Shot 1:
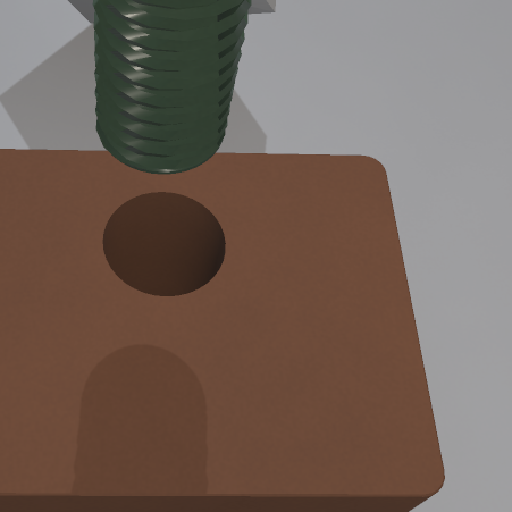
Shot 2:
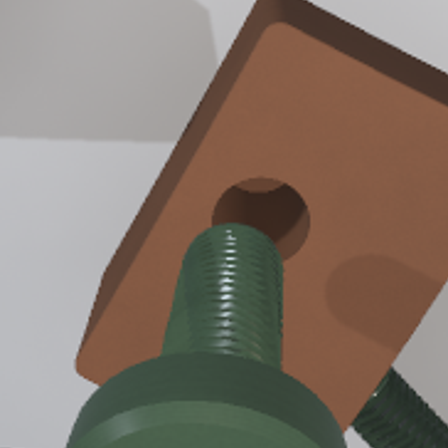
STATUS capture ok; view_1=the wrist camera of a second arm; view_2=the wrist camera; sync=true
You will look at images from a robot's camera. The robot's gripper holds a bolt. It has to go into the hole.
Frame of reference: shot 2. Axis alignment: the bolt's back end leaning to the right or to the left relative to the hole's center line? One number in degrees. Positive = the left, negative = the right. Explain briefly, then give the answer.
Tip at (232, 266)
50 mm back along its center line: (216, 398)
If it were straight, that would be at (228, 398)
The difference has a component of 11.6 px to the left
At about 6.63 px/mm, that's 11.6 / 6.63 = 1.7 mm
Its back end leans asin(1.7 / 50) = 2° that way, so its tip points to the right
Answer: +2
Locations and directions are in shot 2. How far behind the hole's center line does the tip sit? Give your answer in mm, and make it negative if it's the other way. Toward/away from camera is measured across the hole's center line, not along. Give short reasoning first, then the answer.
Shot 2: tip at (232, 266), hole at (260, 222)
Shot 1: tip at (161, 126), hole at (164, 242)
Let g be the gap along the axis, d the offset away from shot 2's camera, and s the offset to the right in shot 2
s ≈ -5.8 mm
In shot 2 it looks 8.5 mm out along the axis: 0.38 g + 0.93 d + 0.03 s = 8.5
In shot 1 it looks 17.2 mm out along the axis: 0.54 g - 0.51 d - 0.67 s = 17.2
Solving: g = 24.1 mm, d = -0.5 mm
Answer: -0.5
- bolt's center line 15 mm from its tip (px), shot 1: (167, 49)
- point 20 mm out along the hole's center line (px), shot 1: (174, 172)
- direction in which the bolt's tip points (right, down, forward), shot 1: [-0.02, 0.49, 0.87]
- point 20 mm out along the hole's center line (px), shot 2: (262, 259)
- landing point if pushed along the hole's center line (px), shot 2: (234, 220)
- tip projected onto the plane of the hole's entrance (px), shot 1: (150, 216)
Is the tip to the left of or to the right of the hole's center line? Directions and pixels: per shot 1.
left
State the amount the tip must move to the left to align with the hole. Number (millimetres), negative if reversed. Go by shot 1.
-3.0
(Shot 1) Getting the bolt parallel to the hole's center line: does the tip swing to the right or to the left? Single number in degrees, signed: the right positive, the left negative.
-1
